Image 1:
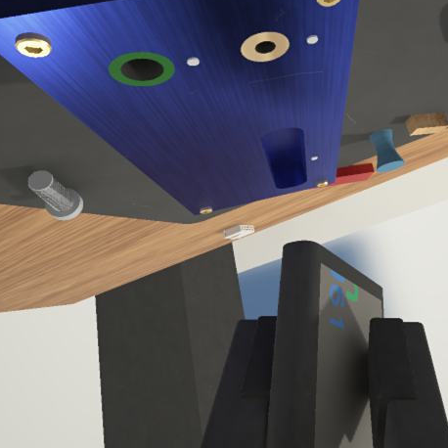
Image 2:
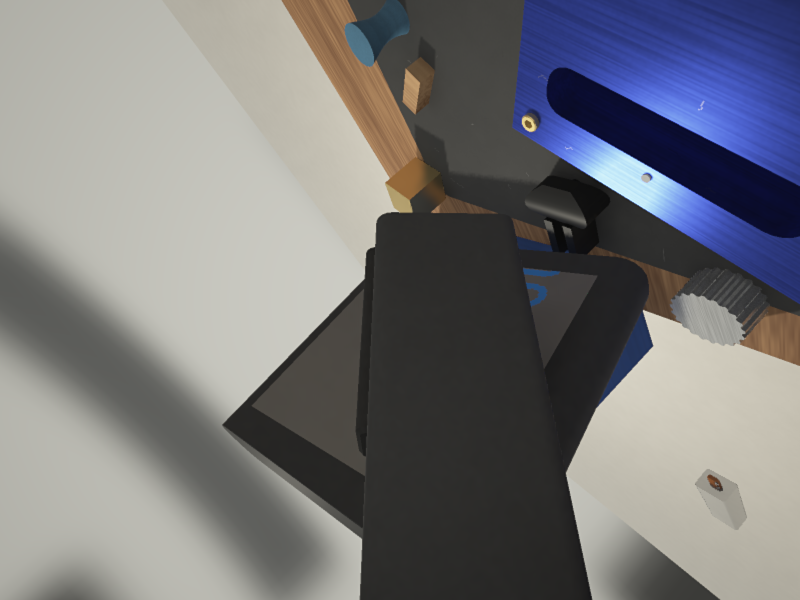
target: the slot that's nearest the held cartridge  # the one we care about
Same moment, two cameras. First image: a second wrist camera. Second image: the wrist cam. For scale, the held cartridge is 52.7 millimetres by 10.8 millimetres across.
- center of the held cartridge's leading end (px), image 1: x=338, y=270
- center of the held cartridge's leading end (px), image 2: x=500, y=268
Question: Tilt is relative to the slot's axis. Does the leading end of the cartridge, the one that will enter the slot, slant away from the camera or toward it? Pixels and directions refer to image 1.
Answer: away
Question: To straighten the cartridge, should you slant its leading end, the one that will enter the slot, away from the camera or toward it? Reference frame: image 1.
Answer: toward
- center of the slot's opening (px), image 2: x=662, y=147
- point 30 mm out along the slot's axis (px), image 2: x=555, y=251
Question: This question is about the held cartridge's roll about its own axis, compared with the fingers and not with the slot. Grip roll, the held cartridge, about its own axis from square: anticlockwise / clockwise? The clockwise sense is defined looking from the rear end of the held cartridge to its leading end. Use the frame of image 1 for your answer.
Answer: anticlockwise
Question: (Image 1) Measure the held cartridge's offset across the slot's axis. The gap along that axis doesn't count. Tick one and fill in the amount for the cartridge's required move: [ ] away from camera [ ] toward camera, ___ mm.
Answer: Toward camera, 7.6 mm
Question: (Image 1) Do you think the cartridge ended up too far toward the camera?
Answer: No
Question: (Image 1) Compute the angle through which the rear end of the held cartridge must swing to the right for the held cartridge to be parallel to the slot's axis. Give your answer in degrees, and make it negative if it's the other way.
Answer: 15
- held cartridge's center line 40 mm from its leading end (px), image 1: x=337, y=421
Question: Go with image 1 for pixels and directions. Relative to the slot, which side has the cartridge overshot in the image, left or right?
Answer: Right
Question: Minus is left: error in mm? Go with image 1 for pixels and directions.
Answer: 7.9 mm
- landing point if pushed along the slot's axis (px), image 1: x=312, y=165
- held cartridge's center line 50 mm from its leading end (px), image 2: x=333, y=490
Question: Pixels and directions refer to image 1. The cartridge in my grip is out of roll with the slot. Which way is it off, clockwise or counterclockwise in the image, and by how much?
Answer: Counterclockwise, by 28°.
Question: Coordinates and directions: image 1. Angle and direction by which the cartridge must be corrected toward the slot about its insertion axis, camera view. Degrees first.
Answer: 28° clockwise
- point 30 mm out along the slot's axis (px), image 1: x=308, y=256
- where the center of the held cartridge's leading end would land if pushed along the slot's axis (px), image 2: x=616, y=157
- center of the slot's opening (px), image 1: x=287, y=163
